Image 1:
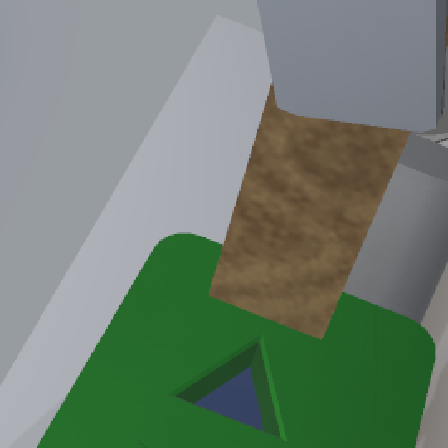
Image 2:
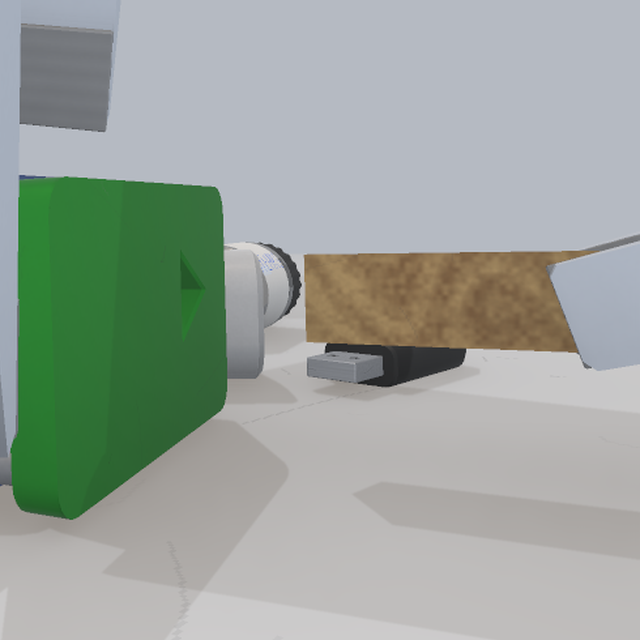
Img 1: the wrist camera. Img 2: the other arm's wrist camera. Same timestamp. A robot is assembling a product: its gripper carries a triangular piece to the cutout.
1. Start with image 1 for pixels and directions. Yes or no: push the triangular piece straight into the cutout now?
Yes. It's lined up and straight, so push it straight in.
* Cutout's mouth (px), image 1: (239, 388)
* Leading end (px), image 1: (275, 292)
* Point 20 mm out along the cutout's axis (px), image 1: (273, 294)
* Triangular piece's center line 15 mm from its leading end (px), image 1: (306, 207)
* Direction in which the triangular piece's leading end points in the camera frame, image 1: [-0.29, 0.75, 0.59]
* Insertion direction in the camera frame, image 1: [-0.29, 0.75, 0.59]
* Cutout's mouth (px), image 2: (190, 293)
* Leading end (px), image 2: (310, 296)
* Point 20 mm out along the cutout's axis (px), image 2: (306, 295)
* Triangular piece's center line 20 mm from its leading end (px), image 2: (445, 297)
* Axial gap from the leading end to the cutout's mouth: 21 mm
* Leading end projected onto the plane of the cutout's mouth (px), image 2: (189, 294)
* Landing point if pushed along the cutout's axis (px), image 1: (240, 388)
